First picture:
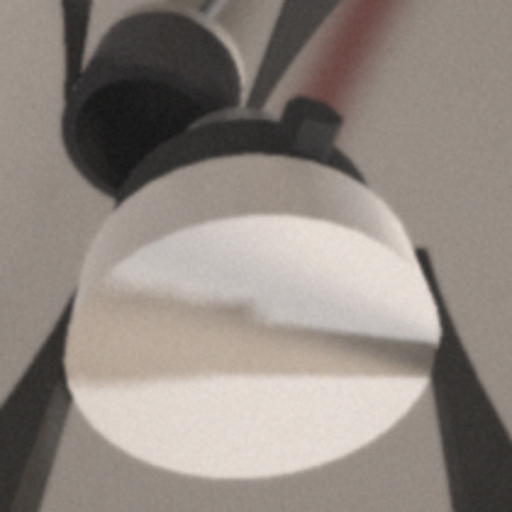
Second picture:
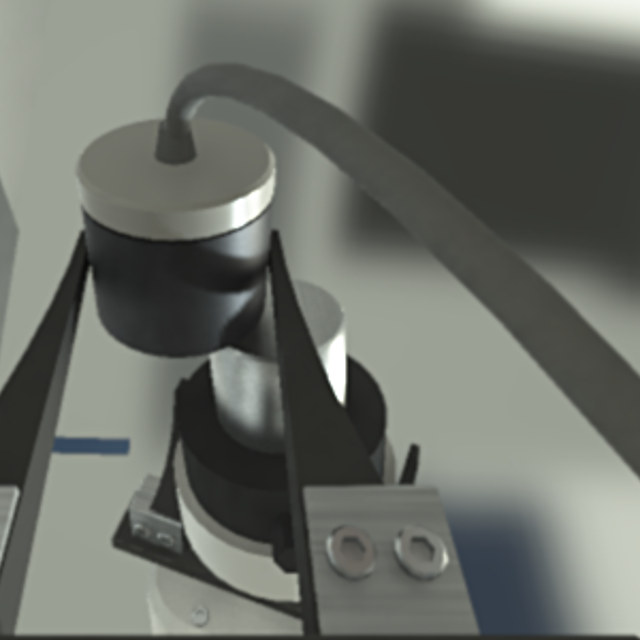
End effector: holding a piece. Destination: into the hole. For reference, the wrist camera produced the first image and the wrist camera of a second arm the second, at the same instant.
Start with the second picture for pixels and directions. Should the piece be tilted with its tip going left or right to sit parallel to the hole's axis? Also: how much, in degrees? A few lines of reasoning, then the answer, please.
Tip at [274, 313]
50 mm back along its center line: [283, 475]
If it were straight, that would be at [263, 457]
The difference has a component of 19.0 px right
At about 3.92 px/mm, that's 19.0 / 3.92 = 4.8 mm
Its back end leans asin(4.8 / 50) = 6° that way, so its tip points left
=> Right, 6°

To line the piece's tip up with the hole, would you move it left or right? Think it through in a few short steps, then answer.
Tip at [274, 313], hole at [181, 295]
Gap along the axis ≈ 2.6 mm
Pushed straight in, it lands at [275, 304]
Its miss has a component of 94.3 px right
Scale that way ≈ 4.75 px/mm
Offset = 94.3 / 4.75 = 19.9 mm
=> Left

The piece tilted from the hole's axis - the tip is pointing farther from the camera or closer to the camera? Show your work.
Tip at [274, 313]
50 mm back along its center line: [283, 475]
If it were straight, that would be at [263, 457]
The difference has a component of 18.4 px closer to the camera
At about 3.5 px/mm, that's 18.4 / 3.5 = 5.3 mm
Its back end leans asin(5.3 / 50) = 6° that way, so its tip points farther from the camera
=> Farther

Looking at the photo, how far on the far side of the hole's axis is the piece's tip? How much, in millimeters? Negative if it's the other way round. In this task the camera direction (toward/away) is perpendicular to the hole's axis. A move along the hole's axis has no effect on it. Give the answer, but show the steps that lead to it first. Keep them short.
The second picture: tip at [274, 313], hole at [181, 295]
The first picture: tip at [240, 168], hole at [148, 143]
Let g be the gap along the axis, d the offset away from the second picture's camera, and s the offset to the right in the second picture
s ≈ 19.9 mm
In the second picture it looks 4.7 mm out along the axis: 0.76 g - 0.64 d + 0.07 s = 4.7
In the first picture it looks -1.7 mm out along the axis: 0.57 g + 0.82 d - 0.07 s = -1.7
Solving: g = 2.5 mm, d = -2.1 mm
=> -2.1
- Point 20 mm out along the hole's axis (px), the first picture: [129, 201]
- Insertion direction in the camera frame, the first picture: [-0.01, -0.65, 0.76]
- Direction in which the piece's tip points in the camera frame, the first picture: [-0.14, -0.60, 0.79]
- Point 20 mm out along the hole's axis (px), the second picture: [184, 361]
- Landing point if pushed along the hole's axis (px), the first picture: [241, 161]
